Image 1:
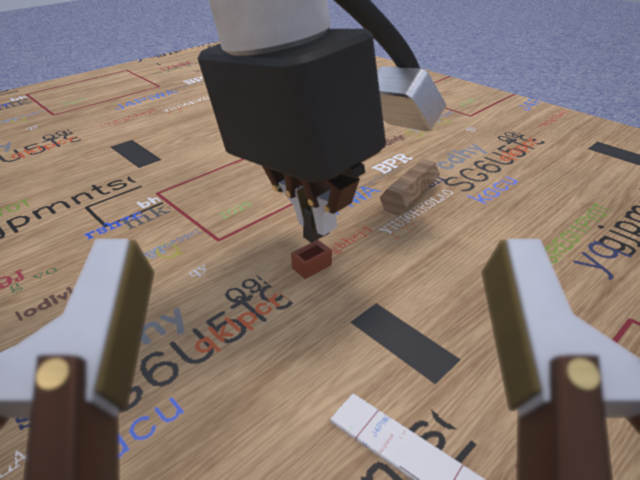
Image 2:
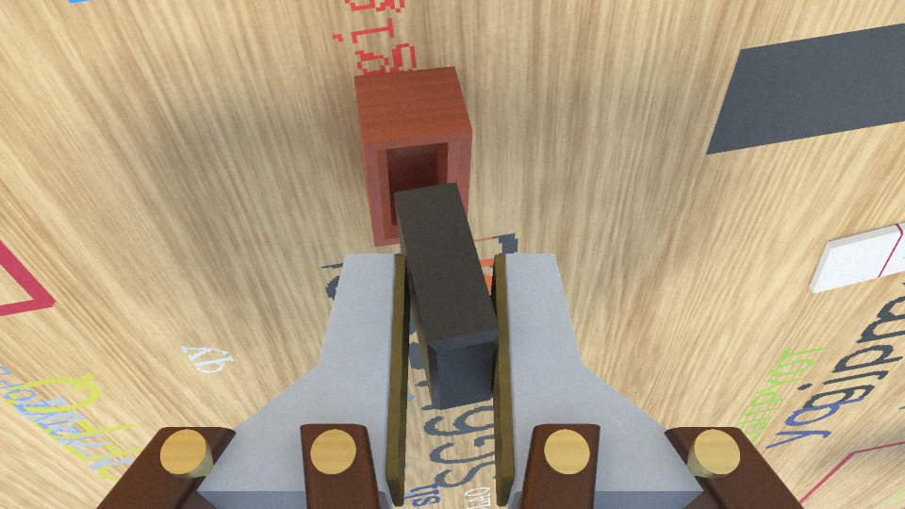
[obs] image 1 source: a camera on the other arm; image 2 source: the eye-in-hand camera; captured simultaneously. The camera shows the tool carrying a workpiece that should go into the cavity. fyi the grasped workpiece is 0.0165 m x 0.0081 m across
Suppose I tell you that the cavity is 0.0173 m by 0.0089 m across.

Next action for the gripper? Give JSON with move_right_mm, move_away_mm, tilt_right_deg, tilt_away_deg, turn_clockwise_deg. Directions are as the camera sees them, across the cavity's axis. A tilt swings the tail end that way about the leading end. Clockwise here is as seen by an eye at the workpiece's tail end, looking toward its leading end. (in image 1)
{"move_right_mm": -3.6, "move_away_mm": -3.3, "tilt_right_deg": -2, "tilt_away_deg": 1, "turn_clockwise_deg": 2}
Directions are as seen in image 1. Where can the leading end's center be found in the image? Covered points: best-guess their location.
[316, 236]
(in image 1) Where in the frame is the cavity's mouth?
[311, 251]
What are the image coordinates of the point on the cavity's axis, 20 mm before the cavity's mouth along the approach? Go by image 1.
[310, 227]
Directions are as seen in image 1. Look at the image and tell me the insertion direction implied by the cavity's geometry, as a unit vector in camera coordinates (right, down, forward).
[0.01, 0.81, 0.59]
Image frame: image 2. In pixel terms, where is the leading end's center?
[426, 223]
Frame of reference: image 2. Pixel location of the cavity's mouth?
[419, 193]
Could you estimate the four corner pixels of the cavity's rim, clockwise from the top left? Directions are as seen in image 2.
[387, 156], [449, 149], [447, 225], [393, 232]
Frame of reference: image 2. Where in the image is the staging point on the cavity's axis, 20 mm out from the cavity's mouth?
[442, 303]
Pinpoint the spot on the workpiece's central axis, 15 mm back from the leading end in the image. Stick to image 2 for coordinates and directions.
[449, 313]
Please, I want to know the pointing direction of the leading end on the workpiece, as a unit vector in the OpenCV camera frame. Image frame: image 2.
[-0.21, -0.77, 0.60]
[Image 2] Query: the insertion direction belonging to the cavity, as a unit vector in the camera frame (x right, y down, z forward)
[-0.17, -0.79, 0.59]
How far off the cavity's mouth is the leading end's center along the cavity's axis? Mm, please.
9.8 mm
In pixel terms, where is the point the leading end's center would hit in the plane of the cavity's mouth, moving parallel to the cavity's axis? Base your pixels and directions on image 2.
[416, 171]
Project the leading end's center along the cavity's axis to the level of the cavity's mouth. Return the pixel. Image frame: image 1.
[316, 248]
